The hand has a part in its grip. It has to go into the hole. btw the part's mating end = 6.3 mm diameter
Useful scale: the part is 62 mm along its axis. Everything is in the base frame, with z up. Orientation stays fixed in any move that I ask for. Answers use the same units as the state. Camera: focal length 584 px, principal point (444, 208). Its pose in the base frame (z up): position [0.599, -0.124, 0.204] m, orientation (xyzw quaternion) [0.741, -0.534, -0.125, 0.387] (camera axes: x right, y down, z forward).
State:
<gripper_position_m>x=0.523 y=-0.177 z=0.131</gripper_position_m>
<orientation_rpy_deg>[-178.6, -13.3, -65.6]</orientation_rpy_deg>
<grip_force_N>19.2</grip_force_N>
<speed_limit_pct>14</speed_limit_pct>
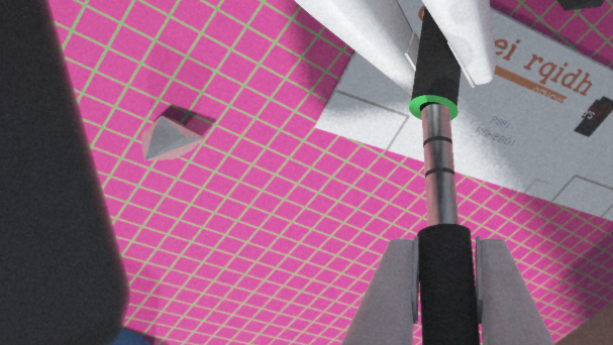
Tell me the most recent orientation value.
[-178.6, -13.3, -65.6]
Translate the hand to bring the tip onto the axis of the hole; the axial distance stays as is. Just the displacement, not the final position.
x=-0.007 y=-0.003 z=-0.003
